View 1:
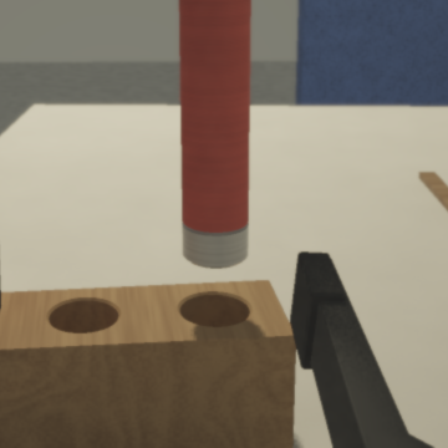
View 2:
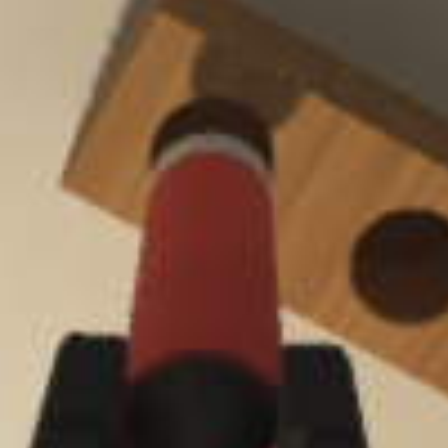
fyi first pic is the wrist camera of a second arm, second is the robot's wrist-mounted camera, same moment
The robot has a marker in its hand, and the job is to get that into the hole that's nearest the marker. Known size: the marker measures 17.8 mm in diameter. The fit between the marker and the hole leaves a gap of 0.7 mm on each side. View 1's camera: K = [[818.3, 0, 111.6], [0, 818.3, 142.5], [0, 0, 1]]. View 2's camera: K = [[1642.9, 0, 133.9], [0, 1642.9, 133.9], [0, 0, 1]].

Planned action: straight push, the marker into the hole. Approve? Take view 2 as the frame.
Yes. It's lined up and straight, so push it straight in.
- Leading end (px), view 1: (215, 256)
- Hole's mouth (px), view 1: (214, 308)
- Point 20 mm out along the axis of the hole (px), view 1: (214, 241)
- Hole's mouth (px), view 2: (212, 157)
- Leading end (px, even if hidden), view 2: (210, 189)
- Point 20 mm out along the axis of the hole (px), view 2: (211, 198)
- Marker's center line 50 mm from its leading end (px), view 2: (205, 323)
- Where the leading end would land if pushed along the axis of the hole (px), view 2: (211, 157)
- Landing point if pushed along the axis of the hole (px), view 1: (215, 308)
